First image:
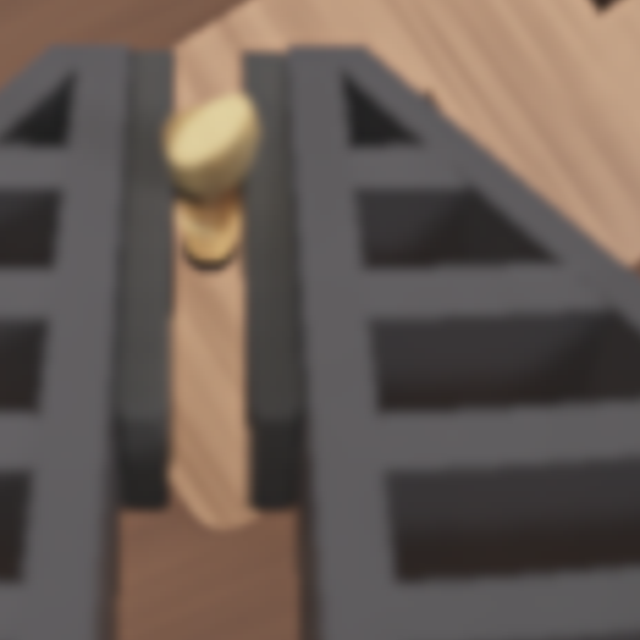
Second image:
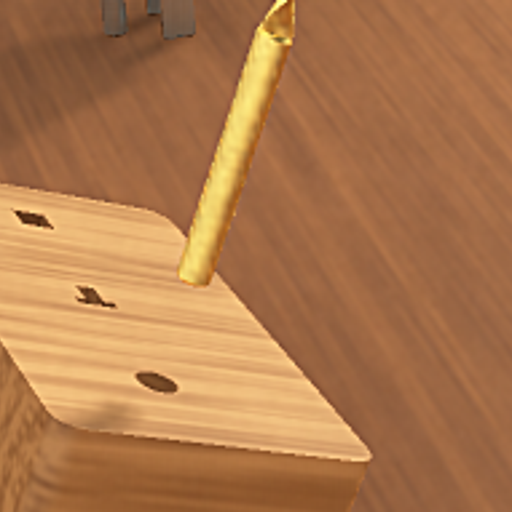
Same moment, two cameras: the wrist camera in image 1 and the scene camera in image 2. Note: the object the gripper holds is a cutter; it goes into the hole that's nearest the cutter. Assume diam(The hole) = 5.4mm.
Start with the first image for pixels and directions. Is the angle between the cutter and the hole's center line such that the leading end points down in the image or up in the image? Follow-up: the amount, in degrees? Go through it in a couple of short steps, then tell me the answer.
Leading end at [209, 237]
50 mm back along its center line: [210, 173]
If it were straight, that would be at [210, 173]
The difference has a component of 0.0 px up in the image
At about 18.18 px/mm, that's 0.0 / 18.18 = 0.0 mm
Its rear end leans asin(0.0 / 50) = 0° that way
=> 0°
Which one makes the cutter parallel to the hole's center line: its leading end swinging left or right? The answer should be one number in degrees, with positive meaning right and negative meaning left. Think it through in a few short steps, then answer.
Leading end at [209, 237]
50 mm back along its center line: [210, 173]
If it were straight, that would be at [210, 173]
The difference has a component of 0.0 px right
At about 18.53 px/mm, that's 0.0 / 18.53 = 0.0 mm
Its rear end leans asin(0.0 / 50) = 0° that way
=> 0
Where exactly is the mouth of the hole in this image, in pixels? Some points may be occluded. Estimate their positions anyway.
[209, 245]
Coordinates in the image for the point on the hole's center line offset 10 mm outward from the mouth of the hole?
[209, 238]
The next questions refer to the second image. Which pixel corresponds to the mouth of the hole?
[156, 382]
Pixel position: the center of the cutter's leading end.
[192, 280]
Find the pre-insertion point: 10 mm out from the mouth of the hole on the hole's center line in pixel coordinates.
[182, 306]
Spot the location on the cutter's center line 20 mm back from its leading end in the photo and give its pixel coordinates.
[246, 120]
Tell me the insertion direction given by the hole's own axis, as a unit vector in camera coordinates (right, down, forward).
[-0.35, 0.83, 0.43]
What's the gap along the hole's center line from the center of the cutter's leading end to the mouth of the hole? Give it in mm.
13.5 mm
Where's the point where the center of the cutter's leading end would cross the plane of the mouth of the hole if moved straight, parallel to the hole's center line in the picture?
[157, 382]
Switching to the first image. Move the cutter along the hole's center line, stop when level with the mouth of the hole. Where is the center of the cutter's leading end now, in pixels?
[209, 247]
